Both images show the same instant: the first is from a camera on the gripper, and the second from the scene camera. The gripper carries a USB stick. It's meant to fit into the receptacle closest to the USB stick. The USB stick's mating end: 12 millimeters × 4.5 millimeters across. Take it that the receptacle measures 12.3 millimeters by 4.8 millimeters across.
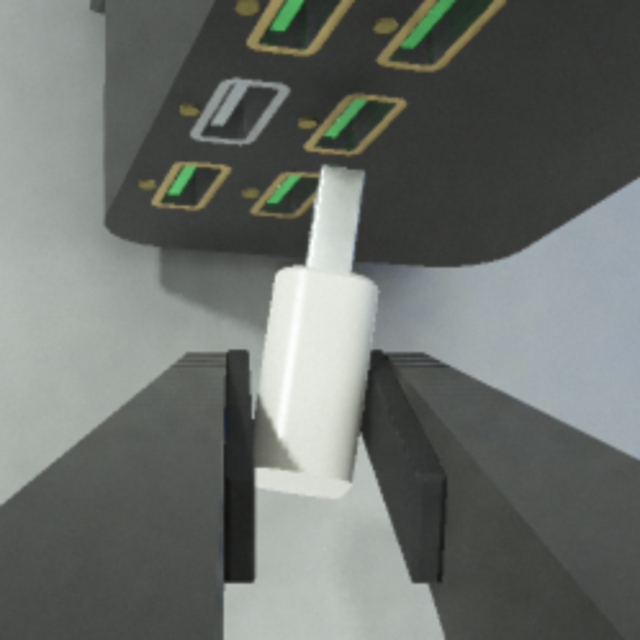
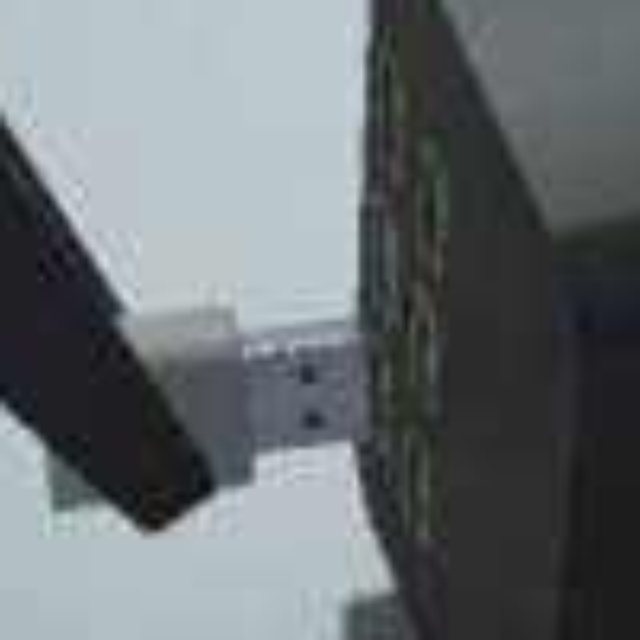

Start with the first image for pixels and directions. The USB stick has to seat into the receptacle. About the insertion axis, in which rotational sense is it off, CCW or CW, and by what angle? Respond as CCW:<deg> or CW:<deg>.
CCW:16

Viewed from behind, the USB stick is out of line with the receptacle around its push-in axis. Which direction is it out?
Counterclockwise

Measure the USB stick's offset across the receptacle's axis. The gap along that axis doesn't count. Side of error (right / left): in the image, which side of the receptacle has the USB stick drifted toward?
Left

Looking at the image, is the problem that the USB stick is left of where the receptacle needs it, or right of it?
It's left of it.

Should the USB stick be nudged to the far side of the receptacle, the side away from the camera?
No

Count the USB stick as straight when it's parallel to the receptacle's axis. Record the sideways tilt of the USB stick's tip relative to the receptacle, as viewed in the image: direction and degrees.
Right, 10°
